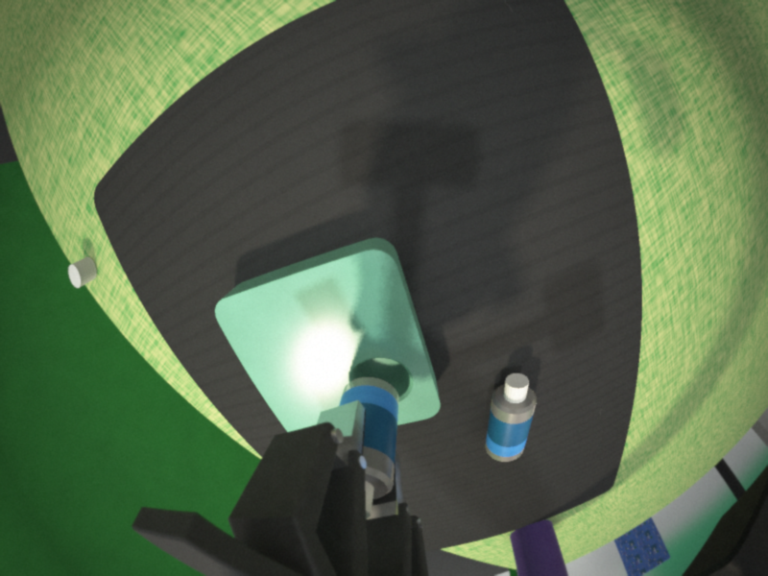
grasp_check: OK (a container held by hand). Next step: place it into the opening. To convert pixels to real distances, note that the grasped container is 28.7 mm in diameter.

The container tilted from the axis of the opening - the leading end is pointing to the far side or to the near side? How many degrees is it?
2° to the near side
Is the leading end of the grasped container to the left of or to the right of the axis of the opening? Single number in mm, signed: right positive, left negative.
-5
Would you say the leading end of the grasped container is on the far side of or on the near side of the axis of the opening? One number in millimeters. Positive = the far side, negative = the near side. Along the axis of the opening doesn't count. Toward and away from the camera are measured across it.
3
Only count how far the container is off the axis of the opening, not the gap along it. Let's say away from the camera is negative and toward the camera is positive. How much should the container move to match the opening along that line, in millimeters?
+3 mm
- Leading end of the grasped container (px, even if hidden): (370, 395)
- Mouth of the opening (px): (380, 383)
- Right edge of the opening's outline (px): (409, 385)
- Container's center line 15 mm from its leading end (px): (367, 416)
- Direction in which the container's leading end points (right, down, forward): [0.08, -0.41, 0.91]
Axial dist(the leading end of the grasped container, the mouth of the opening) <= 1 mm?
No
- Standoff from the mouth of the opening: 7 mm
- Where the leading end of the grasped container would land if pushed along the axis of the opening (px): (371, 386)
